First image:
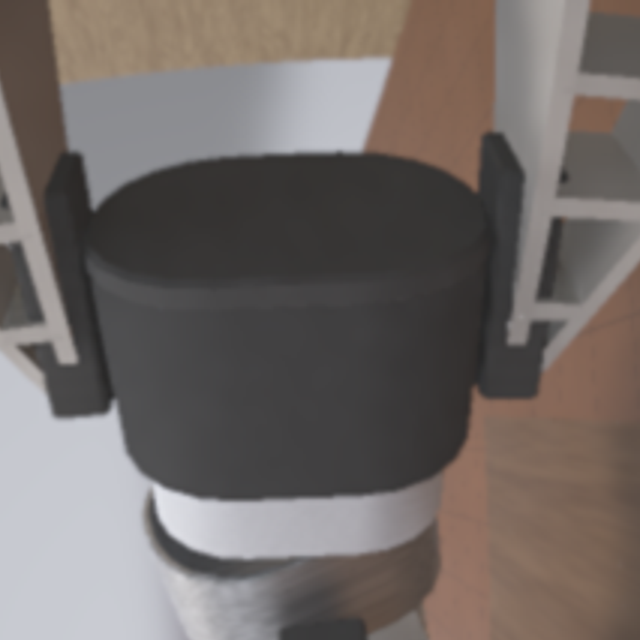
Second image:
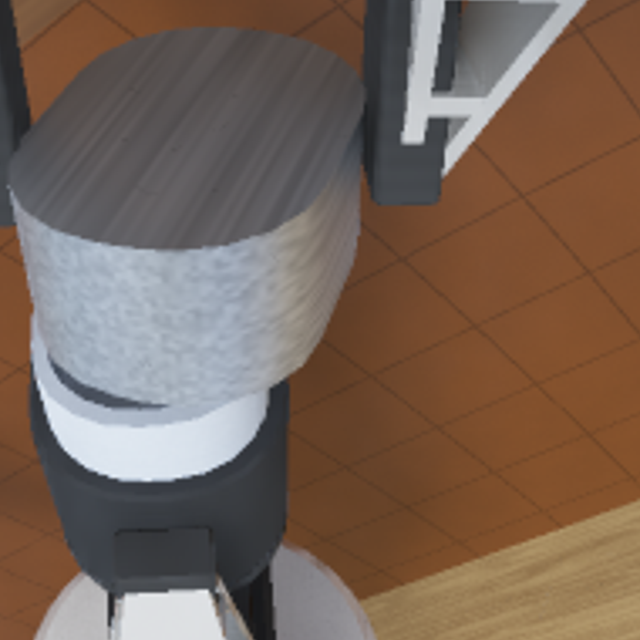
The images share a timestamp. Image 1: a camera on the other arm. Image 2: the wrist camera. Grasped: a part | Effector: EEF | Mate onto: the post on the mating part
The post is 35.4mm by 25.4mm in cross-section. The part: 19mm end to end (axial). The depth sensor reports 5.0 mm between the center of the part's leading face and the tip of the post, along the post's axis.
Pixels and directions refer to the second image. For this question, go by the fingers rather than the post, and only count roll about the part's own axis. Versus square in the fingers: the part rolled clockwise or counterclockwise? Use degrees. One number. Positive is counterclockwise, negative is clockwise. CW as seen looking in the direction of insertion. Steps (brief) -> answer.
Across its leading end, its midline runs from (75, 248) to (337, 300)
Square in the fingers, that would run from (63, 281) to (341, 266)
So it's rolled about 22° clockwise
Answer: -22

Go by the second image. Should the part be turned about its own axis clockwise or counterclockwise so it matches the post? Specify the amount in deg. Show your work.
Across its leading end, its midline runs from (75, 248) to (337, 300)
Matched to the post, that would run from (63, 281) to (341, 266)
So it's rolled about 22° clockwise
Answer: 22° counterclockwise

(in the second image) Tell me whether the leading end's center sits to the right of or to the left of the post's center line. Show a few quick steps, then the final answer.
Leading end at (202, 272), post at (147, 293)
Gap along the axis ≈ 5.0 mm
Pushed straight on, it lands at (204, 302)
Its miss has a component of 55.5 px right
Scale that way ≈ 9.21 px/mm
Offset = 55.5 / 9.21 = 6.0 mm
Answer: right

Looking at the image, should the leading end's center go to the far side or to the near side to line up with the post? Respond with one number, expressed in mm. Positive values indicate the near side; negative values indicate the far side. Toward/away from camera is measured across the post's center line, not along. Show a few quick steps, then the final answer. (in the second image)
The second image: leading end at (202, 272), post at (147, 293)
The first image: leading end at (284, 481), post at (298, 483)
Let g be the gap along the axis, d the offset away from the second image's camera, and s the offset to the right in the second image
s ≈ 6.0 mm
In the second image it looks 1.5 mm out along the axis: 0.66 g + 0.75 d - 0.03 s = 1.5
In the first image it looks -1.9 mm across the axis (right is positive): 1.0 d + 0.06 s = -1.9
Solving: g = 5.1 mm, d = -2.3 mm
Answer: -2.3

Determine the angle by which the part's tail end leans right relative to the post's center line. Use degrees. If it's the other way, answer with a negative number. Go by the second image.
1

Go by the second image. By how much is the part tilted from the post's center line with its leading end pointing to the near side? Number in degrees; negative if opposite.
8

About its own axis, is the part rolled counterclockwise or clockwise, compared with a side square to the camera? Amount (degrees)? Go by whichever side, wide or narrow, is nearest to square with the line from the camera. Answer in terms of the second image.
22° clockwise
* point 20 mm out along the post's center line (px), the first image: (303, 591)
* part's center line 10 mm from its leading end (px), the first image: (297, 533)
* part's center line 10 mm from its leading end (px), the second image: (197, 195)
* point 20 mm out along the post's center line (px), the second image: (128, 159)
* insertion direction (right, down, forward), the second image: [0.07, 0.44, 0.89]
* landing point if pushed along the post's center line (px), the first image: (282, 452)

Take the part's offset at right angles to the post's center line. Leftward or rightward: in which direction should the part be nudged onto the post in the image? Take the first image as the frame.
Rightward

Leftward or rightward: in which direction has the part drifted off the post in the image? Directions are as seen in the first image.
Leftward
